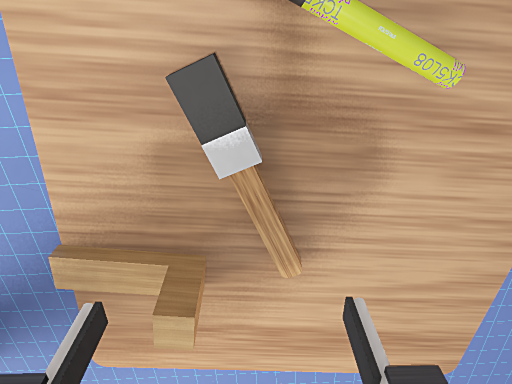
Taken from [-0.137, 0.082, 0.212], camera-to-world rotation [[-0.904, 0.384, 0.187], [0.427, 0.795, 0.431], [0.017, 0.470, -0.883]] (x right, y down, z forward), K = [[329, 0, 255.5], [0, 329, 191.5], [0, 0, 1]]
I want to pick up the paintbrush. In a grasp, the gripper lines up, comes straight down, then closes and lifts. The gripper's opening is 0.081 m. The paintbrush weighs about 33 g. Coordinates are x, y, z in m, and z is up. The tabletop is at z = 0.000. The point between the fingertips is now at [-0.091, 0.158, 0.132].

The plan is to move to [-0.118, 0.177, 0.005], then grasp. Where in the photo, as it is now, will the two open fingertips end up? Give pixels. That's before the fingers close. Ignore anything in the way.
[225, 171] and [342, 169]

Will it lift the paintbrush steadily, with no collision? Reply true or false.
false
